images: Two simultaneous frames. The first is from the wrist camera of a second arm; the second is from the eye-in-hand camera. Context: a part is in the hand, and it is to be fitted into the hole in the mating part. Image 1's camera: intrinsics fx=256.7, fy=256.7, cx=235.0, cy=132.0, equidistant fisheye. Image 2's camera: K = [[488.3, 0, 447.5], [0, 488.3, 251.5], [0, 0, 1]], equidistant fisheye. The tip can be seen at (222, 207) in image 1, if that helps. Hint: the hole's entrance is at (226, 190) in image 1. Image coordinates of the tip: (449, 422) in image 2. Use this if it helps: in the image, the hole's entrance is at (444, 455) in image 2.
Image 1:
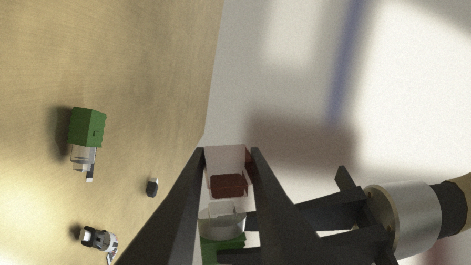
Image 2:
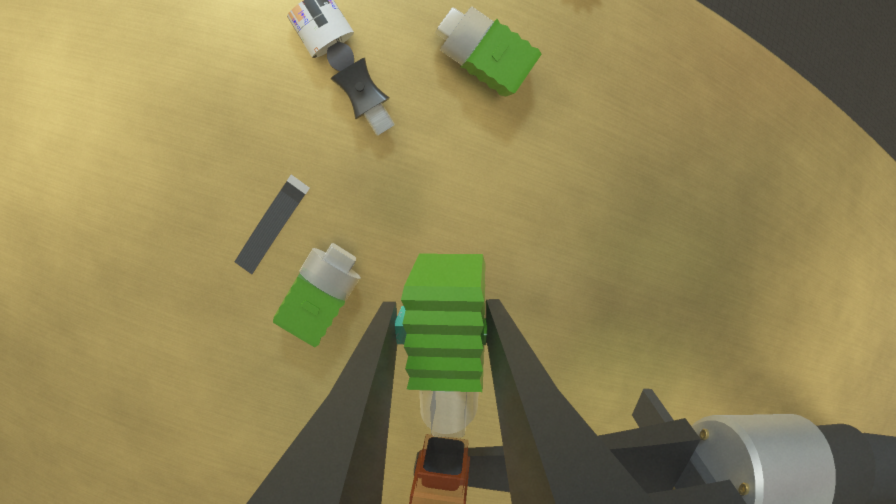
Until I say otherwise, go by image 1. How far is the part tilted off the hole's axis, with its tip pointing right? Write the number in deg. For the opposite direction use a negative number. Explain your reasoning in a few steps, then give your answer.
Tip at (222, 207)
30 mm back along its center line: (221, 237)
If it were straight, that would be at (222, 241)
The difference has a component of 1.0 px left
At about 1.57 px/mm, that's 1.0 / 1.57 = 0.6 mm
Its tail end leans asin(0.6 / 30) = 1° that way, so its tip points right
=> 1
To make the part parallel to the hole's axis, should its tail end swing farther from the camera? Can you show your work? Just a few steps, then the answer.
Tip at (222, 207)
30 mm back along its center line: (221, 237)
If it were straight, that would be at (222, 241)
The difference has a component of 4.1 px farther from the camera
At about 1.14 px/mm, that's 4.1 / 1.14 = 3.6 mm
Its tail end leans asin(3.6 / 30) = 7° that way, so its tip points closer to the camera
=> No
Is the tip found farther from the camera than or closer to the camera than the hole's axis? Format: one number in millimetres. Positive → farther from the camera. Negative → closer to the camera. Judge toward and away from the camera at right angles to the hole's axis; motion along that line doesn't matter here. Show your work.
Image 1: tip at (222, 207), hole at (226, 190)
Image 2: tip at (449, 422), hole at (444, 455)
Let g be the gap along the axis, d the offset away from image 1's camera, and s the offset to the right in image 1
s ≈ -2.5 mm
In image 1 it looks 9.5 mm out along the axis: 0.79 g - 0.61 d - 0.01 s = 9.5
In image 2 it looks 0.3 mm across the axis (right is positive): -0.99 d + 0.15 s = 0.3
Solving: g = 11.5 mm, d = -0.7 mm
=> -0.7
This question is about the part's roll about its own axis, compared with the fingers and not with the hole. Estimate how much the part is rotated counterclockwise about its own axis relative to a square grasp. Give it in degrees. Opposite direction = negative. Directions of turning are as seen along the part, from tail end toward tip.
-6
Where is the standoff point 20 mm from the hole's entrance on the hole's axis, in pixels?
(226, 217)
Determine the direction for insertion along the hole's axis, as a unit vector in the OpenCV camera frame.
[0.03, -0.91, -0.42]
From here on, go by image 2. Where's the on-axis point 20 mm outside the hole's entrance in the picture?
(451, 405)
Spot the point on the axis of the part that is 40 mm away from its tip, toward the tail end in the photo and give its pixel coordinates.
(447, 303)
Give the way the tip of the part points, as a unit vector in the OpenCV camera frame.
[0.02, 0.95, 0.30]
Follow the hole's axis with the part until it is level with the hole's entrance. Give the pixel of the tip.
(445, 450)
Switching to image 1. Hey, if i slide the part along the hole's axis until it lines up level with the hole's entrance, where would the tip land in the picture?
(222, 191)
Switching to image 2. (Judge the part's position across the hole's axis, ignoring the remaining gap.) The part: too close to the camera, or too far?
Too far
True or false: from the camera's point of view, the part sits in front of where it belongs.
False
